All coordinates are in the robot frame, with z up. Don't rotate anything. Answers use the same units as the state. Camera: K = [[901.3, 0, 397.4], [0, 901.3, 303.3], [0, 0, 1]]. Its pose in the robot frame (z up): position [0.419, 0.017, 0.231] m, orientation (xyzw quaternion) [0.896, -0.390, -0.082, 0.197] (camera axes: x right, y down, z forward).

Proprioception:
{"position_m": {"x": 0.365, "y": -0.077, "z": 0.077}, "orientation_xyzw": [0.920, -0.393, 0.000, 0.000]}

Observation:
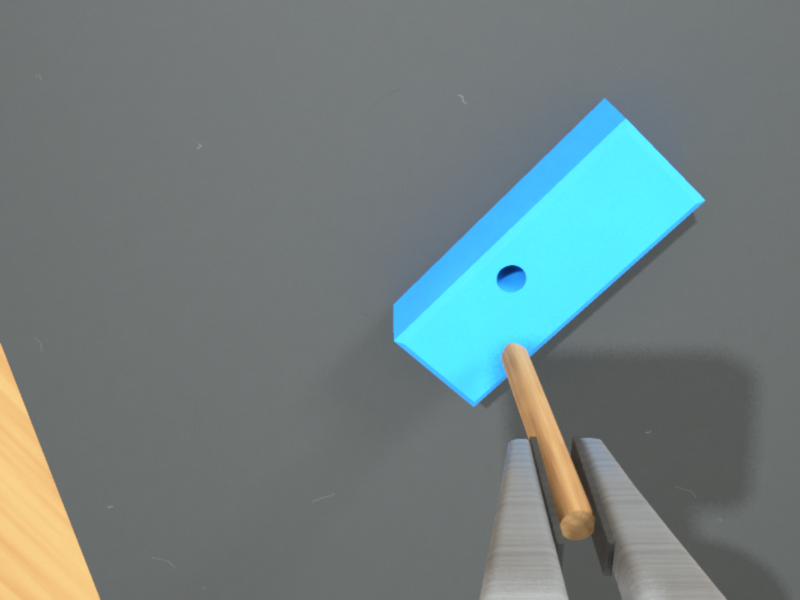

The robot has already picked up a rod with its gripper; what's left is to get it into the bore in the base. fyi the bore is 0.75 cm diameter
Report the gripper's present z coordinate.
0.077 m

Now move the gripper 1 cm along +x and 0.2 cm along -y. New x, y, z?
{"x": 0.375, "y": -0.079, "z": 0.077}
